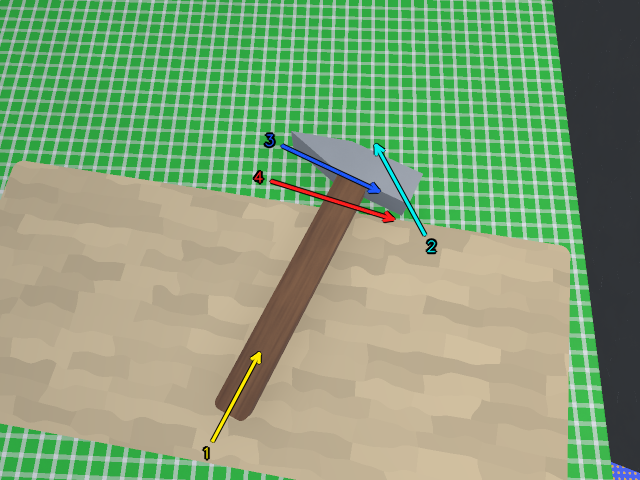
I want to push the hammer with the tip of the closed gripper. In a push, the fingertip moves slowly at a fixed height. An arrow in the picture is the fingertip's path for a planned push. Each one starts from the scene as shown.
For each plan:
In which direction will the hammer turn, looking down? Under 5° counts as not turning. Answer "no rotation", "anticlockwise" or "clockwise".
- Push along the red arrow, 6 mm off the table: anticlockwise
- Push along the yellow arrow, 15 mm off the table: no rotation
